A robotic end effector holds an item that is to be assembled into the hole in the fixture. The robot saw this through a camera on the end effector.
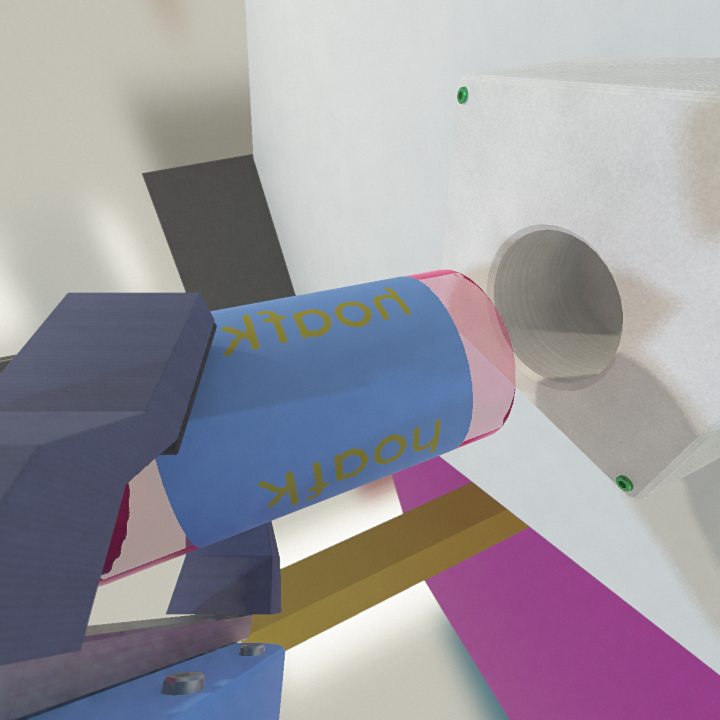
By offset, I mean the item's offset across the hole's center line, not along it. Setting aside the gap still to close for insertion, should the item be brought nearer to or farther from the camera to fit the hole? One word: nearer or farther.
farther

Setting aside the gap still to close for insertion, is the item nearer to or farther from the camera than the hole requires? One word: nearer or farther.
nearer

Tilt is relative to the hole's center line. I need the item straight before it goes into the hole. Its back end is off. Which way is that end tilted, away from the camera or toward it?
Toward the camera.

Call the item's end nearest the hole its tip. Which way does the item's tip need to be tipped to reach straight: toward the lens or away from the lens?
Toward the lens, by 6°.

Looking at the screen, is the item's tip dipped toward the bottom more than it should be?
Yes

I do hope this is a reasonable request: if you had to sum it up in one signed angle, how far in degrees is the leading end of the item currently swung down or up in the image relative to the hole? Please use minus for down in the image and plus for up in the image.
-3°

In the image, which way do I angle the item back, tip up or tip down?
Tip up

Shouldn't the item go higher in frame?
Yes

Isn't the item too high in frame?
No
